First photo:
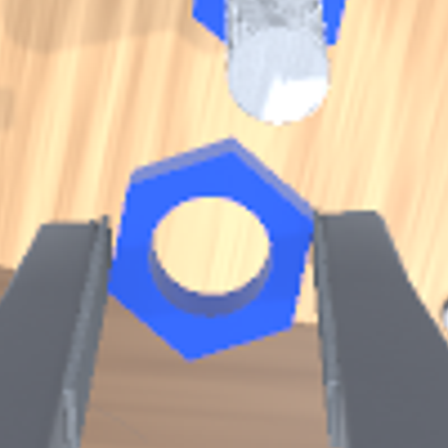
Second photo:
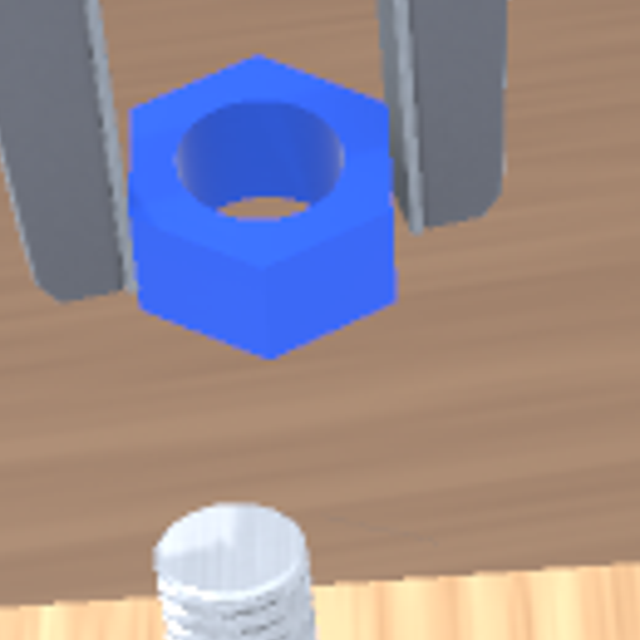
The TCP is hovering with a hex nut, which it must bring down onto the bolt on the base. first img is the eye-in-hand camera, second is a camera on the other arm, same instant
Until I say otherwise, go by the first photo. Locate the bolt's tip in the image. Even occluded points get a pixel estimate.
(278, 77)
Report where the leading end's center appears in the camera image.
(212, 237)
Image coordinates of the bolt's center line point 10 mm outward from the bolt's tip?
(280, 113)
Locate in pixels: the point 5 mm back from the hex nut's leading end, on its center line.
(210, 248)
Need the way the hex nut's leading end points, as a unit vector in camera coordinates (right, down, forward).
[0.04, -0.20, 0.98]
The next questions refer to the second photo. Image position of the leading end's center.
(267, 255)
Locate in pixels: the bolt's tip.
(229, 547)
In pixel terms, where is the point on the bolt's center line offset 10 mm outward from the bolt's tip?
(212, 422)
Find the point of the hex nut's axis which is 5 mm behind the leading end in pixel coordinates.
(263, 199)
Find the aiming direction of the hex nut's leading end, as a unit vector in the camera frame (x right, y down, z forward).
[-0.06, 0.57, 0.82]
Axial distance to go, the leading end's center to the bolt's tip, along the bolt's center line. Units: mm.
14.6 mm
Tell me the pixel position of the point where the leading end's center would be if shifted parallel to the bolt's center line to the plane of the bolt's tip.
(290, 438)
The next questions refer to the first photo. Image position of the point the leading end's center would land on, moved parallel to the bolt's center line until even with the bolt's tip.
(214, 176)
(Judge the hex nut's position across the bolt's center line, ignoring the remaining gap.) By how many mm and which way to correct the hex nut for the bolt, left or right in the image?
6.1 mm right
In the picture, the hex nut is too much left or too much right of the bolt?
Too much left
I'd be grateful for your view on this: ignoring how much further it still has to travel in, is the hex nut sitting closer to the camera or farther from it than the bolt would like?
farther
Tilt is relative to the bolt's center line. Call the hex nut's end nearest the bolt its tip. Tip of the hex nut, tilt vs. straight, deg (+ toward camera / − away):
-11.7°
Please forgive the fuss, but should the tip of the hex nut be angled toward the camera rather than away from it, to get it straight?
Yes
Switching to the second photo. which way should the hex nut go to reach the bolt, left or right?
left
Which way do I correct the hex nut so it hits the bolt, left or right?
left
